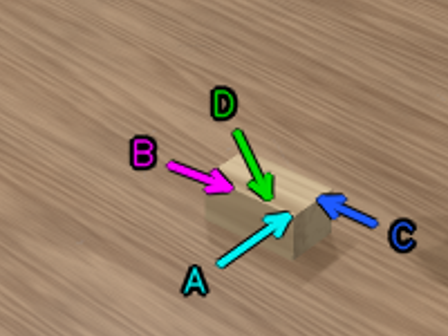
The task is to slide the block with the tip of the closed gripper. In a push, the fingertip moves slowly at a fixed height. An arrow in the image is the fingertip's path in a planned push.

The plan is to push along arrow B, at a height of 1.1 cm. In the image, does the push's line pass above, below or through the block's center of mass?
Through it

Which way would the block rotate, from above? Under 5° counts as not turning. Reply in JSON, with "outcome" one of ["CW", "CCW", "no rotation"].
{"outcome": "no rotation"}
